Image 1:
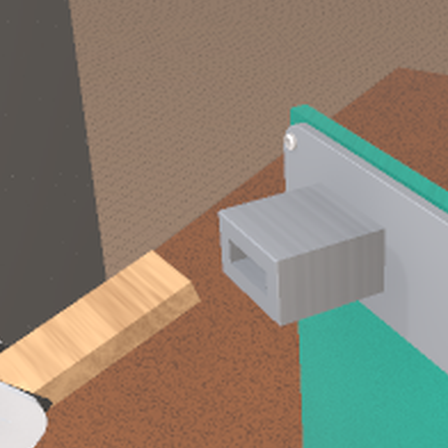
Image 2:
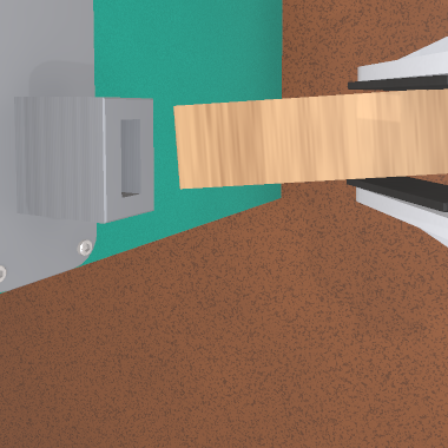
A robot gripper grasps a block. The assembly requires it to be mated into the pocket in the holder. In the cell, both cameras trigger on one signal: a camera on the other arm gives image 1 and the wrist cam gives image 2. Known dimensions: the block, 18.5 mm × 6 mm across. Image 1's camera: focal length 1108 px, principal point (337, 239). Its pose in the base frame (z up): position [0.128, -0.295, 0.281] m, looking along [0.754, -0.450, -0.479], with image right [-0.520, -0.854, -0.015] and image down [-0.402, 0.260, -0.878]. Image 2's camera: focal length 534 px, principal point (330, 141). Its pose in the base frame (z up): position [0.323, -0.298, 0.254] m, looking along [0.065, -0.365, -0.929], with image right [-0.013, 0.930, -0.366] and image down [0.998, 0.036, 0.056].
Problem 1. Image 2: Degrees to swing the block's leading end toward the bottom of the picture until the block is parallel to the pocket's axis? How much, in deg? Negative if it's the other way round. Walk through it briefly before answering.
Leading end at (180, 146)
50 mm back along its center line: (402, 133)
If it were straight, that would be at (395, 157)
The difference has a component of 27.1 px toward the top of the picture
At about 4.82 px/mm, that's 27.1 / 4.82 = 5.6 mm
Its rear end leans asin(5.6 / 50) = 6° that way, so its leading end points toward the bottom of the picture
Answer: -6
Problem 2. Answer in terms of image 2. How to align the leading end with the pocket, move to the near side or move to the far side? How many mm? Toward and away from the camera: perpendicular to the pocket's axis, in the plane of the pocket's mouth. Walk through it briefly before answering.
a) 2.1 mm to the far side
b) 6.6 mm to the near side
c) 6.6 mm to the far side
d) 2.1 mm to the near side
Image 2: leading end at (180, 146), pocket at (131, 157)
Image 1: leading end at (176, 274), pocket at (247, 267)
Let g be the gap along the axis, d the offset away from image 2's camera, and s the offset downward in image 2
s ≈ -3.2 mm
In image 2 it looks 10.4 mm out along the axis: 0.75 g + 0.67 d + 0.01 s = 10.4
In image 1 it looks -3.1 mm across the axis (down is positive): 0.78 d - 0.63 s = -3.1
Solving: g = 19.8 mm, d = -6.6 mm
Answer: c
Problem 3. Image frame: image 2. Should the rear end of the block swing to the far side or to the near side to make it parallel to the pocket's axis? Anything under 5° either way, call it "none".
near side
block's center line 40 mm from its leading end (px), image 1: (24, 380)
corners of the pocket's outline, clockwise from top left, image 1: (228, 238), (265, 272), (267, 297), (230, 262)
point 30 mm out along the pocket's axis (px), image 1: (130, 302)
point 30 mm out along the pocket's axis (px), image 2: (234, 163)
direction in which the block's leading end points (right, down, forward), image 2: [-1.00, 0.06, 0.05]
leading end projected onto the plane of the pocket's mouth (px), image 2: (112, 143)
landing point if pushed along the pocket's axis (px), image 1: (253, 251)
